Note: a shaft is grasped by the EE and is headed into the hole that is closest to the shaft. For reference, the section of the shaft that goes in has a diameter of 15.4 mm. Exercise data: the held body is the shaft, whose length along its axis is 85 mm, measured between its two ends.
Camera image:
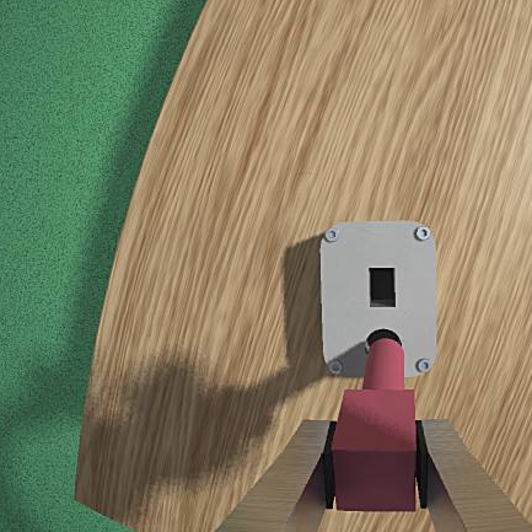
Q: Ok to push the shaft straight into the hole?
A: Not yet. Tilt the shaft's back end 3 deg right and 11 deg up in the image, pivoting on its tip. Move the shaft 1.1 mm left and 1.4 mm up in the image. Then guide it straight in.
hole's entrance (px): [383, 346]
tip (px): [386, 355]
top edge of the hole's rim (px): [383, 328]
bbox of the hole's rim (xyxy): [364, 328, 401, 364]
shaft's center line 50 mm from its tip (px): [380, 417]
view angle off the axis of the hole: 13 deg
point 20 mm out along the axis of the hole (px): [383, 357]
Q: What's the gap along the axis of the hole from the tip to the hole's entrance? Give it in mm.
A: Can't tell exactly from nearly end-on: about 0 to 15 mm. A side view would help.
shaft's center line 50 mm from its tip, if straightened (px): [387, 391]
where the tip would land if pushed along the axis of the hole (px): [385, 350]
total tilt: 12 deg
